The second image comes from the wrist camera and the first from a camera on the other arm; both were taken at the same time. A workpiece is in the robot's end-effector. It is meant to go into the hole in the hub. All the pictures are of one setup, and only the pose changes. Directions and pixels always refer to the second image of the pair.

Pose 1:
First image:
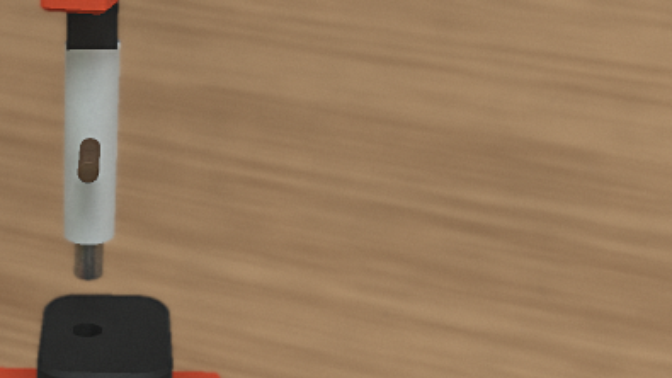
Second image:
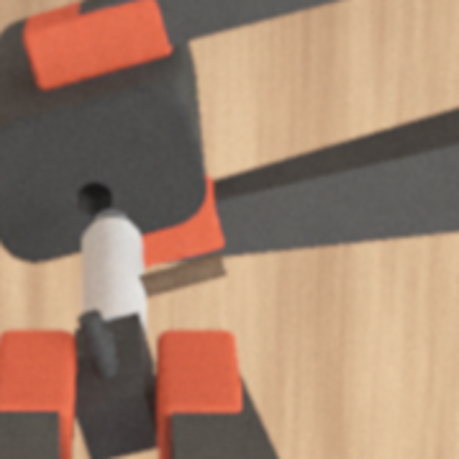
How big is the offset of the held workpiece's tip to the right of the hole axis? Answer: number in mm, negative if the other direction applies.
2.0

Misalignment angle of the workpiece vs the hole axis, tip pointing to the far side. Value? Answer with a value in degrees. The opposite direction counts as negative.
0.1

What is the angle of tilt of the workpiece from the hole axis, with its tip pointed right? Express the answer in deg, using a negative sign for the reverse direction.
-1.0
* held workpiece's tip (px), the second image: (110, 225)
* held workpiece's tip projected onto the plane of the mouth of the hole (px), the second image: (111, 193)
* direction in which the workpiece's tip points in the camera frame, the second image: [0.08, -0.52, 0.85]

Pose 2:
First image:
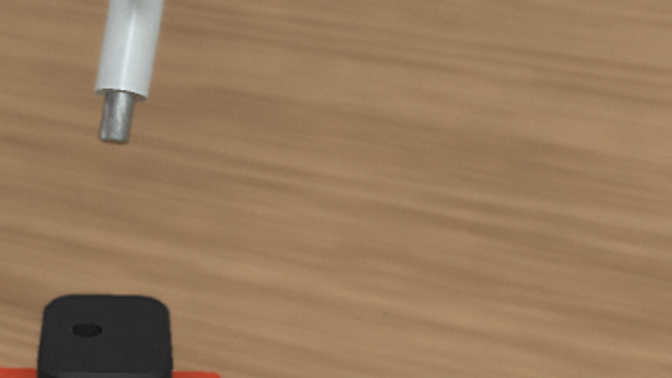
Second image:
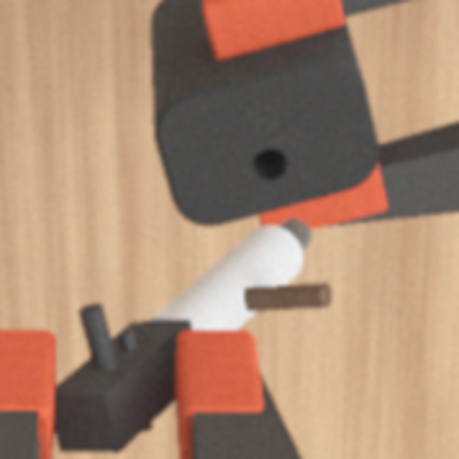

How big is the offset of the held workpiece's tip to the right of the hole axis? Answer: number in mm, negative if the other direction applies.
1.6

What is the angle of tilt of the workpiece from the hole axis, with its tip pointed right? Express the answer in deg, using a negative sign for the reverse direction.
28.0
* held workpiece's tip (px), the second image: (296, 234)
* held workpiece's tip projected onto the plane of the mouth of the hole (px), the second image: (279, 140)
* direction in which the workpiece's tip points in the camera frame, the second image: [0.56, -0.46, 0.68]
